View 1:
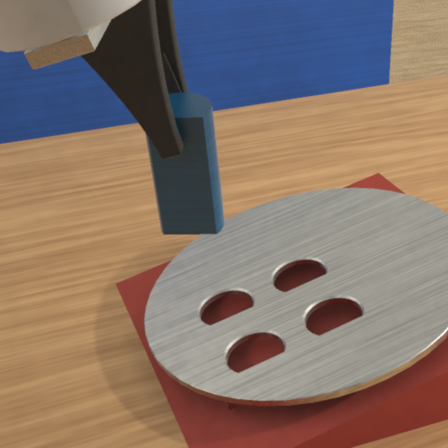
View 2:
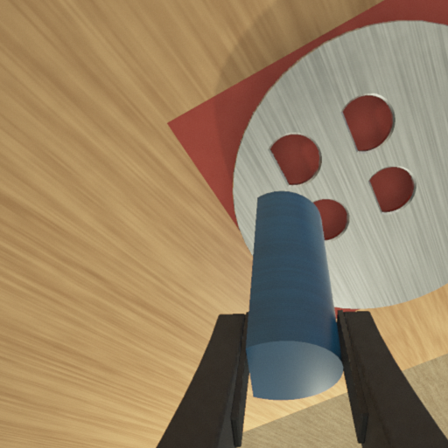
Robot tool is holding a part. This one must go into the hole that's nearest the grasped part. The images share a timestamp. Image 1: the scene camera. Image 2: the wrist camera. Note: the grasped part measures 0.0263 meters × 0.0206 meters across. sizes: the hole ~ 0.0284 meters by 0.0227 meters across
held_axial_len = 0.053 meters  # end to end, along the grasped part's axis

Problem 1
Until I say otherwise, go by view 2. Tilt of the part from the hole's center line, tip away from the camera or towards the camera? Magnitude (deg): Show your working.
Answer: If it were straight, the part would be seen about 29° from end-on
It's seen about 39° from end-on
Its rear end leans 39 - 29 = 10° away from the camera, so its tip points towards the camera
So: 10° towards
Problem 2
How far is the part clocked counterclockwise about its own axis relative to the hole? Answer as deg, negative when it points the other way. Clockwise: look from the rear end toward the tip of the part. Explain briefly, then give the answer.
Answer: Across its tip, its midline runs from (250, 224) to (312, 223)
Matched to the hole, that would run from (254, 234) to (310, 212)
So it's rolled about 26° clockwise
So: -26
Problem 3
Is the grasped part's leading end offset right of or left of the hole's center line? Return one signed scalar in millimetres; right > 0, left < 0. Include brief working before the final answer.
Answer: Tip at (281, 224), hole at (294, 161)
Gap along the axis ≈ 80.3 mm
Pushed straight in, it lands at (274, 151)
Its miss has a component of 17.4 px left
Scale that way ≈ 1.88 px/mm
Offset = 17.4 / 1.88 = 9.3 mm
So: -9.3
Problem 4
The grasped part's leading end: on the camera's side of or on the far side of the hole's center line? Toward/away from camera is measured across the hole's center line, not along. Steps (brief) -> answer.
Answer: View 2: tip at (281, 224), hole at (294, 161)
View 1: tip at (192, 223), hole at (254, 351)
Let g be the gap along the axis, d the offset away from view 2's camera, and s the offset to the right in view 2
s ≈ -9.2 mm
In view 2 it looks 18.9 mm out along the axis: 0.33 g + 0.94 d + 0.07 s = 18.9
In view 1 it looks 57.0 mm out along the axis: 0.77 g - 0.09 d + 0.63 s = 57.0
Solving: g = 80.7 mm, d = -7.5 mm
So: camera's side
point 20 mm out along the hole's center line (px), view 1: (244, 318)
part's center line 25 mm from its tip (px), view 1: (185, 171)
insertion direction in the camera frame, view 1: [0.22, 0.83, 0.51]
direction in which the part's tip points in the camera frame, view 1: [0.05, 0.82, 0.57]
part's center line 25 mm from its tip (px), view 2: (282, 279)
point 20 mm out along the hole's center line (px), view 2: (297, 174)
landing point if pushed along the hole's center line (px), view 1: (241, 367)
